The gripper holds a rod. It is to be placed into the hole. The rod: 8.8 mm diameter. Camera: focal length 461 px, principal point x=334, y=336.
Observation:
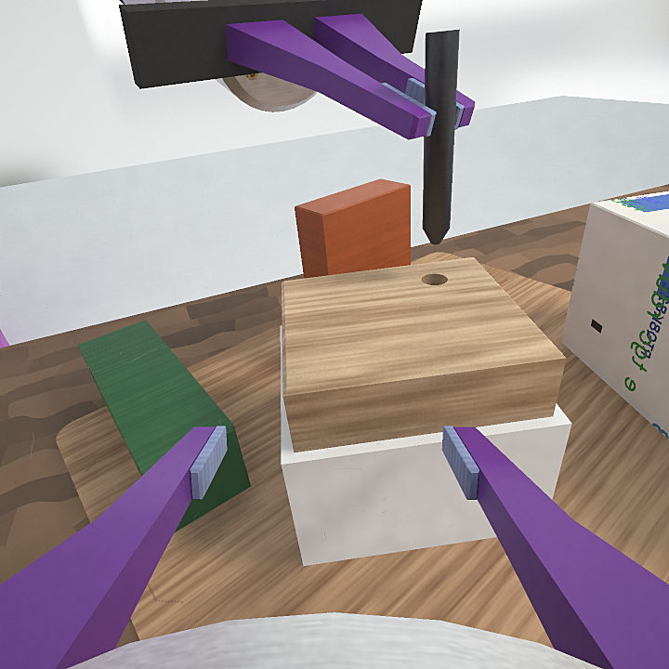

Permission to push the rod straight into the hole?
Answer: Yes. It's lined up and straight, so slide it straight in.
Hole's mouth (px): x=434, y=279
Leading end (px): x=435, y=242
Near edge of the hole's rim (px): x=434, y=285
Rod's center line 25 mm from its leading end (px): x=438, y=164
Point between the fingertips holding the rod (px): x=445, y=122
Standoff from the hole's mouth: 13.3 mm
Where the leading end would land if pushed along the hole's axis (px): x=434, y=279
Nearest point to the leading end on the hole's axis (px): x=435, y=242
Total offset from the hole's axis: 0.0 mm
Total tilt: 0 degrees
